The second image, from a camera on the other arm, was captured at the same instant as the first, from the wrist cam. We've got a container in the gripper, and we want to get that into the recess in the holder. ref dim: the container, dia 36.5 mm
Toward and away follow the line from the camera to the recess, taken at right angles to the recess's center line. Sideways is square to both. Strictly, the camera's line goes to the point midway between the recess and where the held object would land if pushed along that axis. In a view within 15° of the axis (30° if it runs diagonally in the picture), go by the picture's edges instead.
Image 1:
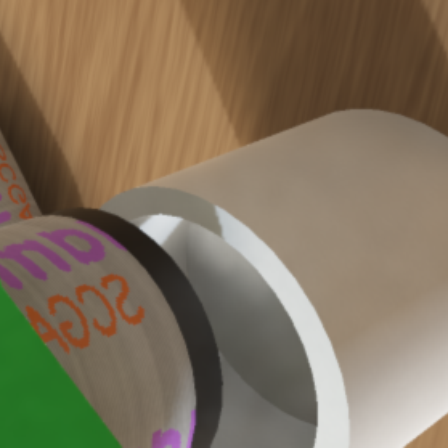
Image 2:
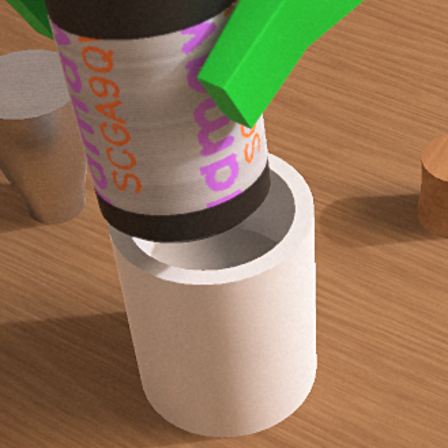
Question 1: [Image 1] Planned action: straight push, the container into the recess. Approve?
No. Tilt the container's back end 8° further from the camera, pivoting on its leading end. Move the container 6.0 mm toward the bottom of the picture and 3.8 mm nearer to the camera. Then slide it straight in.
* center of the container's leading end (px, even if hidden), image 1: [113, 336]
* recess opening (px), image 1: [193, 349]
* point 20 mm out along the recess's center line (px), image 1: [98, 401]
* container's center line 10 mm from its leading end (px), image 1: [69, 356]
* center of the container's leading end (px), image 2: [186, 196]
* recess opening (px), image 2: [210, 209]
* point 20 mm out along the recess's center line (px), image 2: [202, 138]
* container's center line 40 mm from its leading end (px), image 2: [151, 18]
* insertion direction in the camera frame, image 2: [0.02, 0.63, 0.78]
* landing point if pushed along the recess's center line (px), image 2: [190, 228]
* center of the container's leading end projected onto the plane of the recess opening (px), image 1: [155, 316]
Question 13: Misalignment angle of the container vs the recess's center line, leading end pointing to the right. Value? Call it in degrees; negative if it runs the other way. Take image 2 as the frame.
3
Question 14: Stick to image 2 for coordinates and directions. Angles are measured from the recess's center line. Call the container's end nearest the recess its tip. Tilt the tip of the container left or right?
Left
